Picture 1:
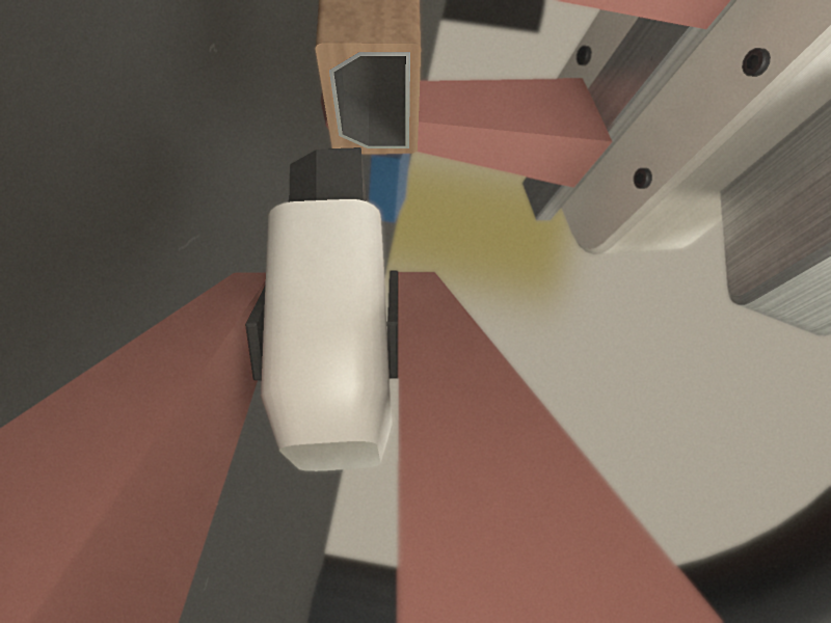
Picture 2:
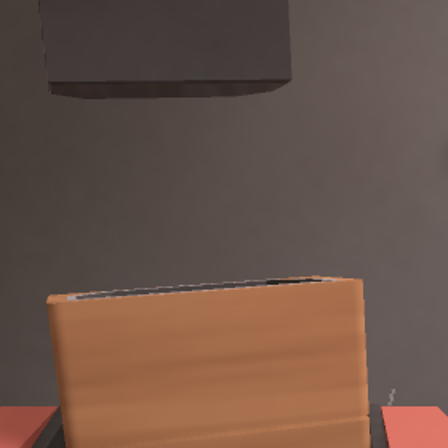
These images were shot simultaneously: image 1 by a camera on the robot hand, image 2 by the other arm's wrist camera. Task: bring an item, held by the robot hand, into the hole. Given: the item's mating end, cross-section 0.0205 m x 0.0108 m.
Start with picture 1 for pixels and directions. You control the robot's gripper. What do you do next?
Swing the item's rear end 2.7° left, pivoting on its leading end. Move the item 6 mm right and 1 mm closer to the camera. Then push it straight in.
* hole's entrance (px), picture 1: (372,105)
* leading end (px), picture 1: (331,190)
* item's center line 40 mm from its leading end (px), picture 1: (334,440)
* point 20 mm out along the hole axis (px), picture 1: (370,203)
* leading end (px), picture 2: (167,91)
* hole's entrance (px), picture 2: (198,287)
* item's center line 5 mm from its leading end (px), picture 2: (162,30)
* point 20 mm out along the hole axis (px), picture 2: (175,41)
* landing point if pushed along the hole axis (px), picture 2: (186,286)
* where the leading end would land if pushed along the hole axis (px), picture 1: (335,106)
